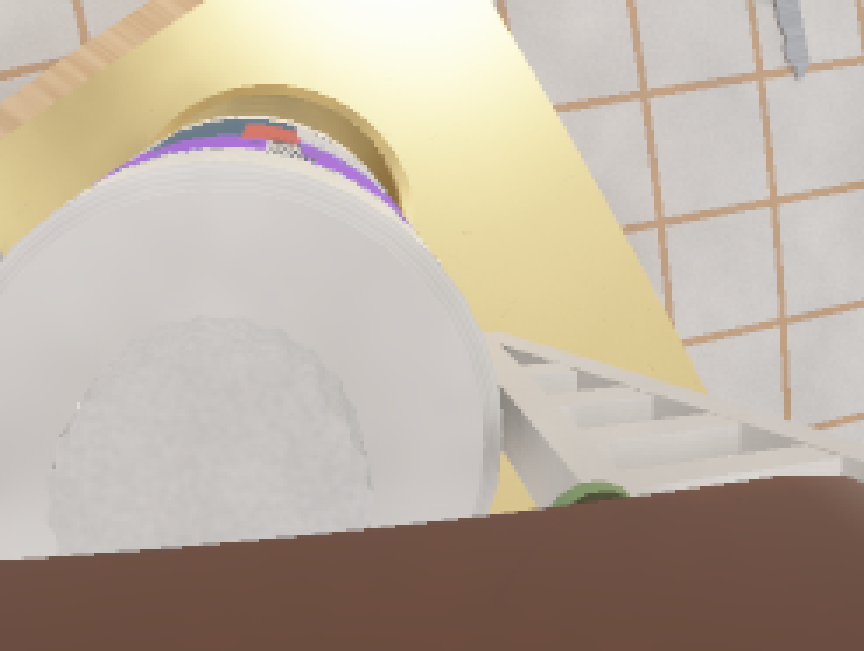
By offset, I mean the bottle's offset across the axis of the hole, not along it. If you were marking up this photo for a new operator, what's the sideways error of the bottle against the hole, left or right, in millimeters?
Left, 5.1 mm
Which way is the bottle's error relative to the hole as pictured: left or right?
Left
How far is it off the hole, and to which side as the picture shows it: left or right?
5.1 mm to the left
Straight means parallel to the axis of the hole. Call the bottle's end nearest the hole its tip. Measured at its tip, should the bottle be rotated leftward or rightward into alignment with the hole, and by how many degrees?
Leftward, 3°
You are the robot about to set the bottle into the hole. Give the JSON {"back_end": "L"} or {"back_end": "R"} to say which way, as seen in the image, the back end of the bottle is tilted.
{"back_end": "L"}
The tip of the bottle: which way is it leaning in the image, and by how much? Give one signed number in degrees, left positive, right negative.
-3°
